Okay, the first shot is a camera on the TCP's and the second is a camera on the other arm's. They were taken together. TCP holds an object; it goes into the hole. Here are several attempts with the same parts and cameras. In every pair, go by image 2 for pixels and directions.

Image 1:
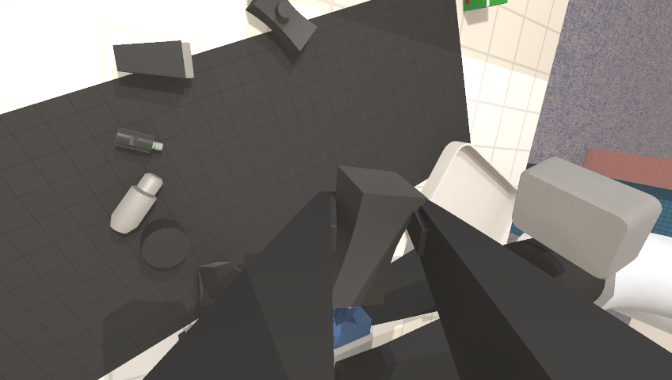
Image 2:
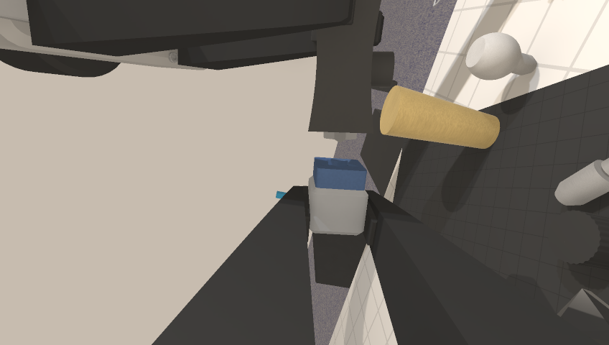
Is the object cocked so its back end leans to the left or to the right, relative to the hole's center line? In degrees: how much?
Left, 3°

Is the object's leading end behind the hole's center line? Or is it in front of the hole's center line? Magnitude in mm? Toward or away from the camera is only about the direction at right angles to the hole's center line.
Behind, 2.2 mm

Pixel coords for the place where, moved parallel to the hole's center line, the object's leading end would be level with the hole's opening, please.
(337, 162)

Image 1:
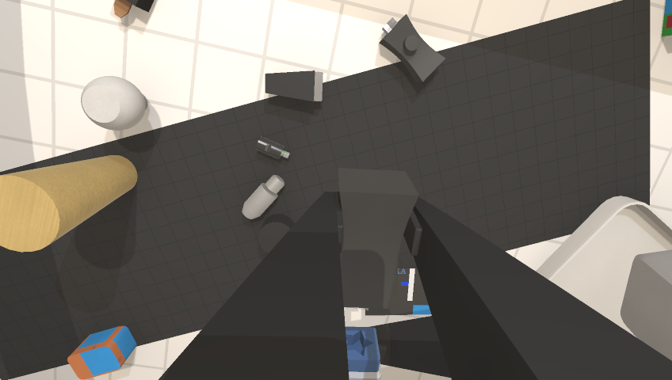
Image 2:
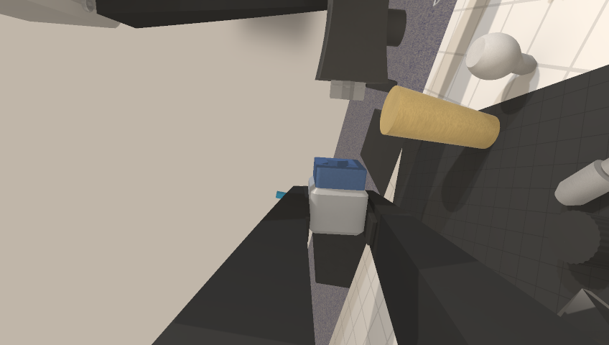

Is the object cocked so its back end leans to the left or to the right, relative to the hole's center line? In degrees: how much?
0°

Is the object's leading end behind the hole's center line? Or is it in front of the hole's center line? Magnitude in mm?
0.0 mm

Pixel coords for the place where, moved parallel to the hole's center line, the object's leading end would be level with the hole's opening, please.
(339, 163)
